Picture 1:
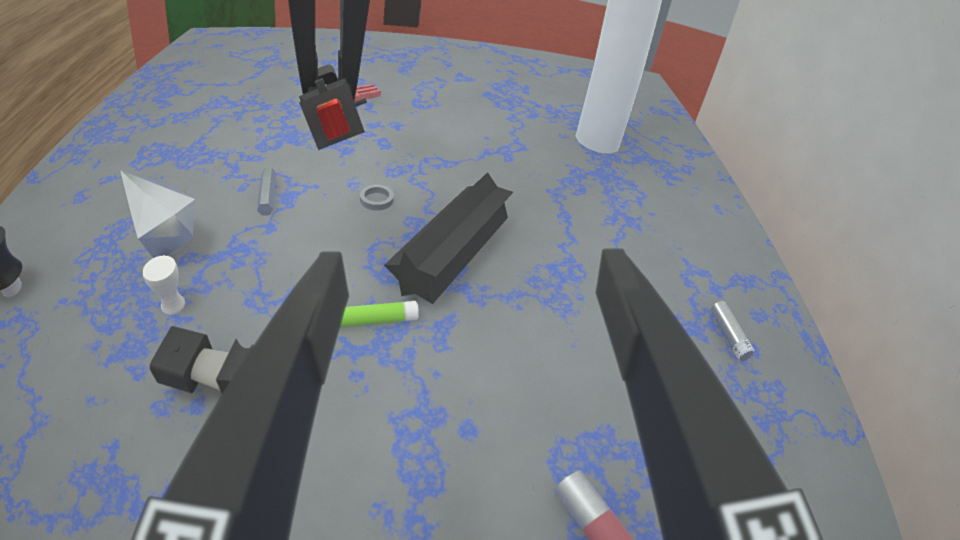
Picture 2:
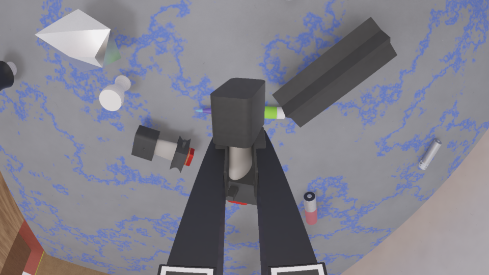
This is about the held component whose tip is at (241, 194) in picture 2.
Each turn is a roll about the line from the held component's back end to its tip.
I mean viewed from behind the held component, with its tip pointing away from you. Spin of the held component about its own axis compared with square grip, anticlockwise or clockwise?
Clockwise

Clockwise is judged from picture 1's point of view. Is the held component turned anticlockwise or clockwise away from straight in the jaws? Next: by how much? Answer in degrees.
18 degrees anticlockwise
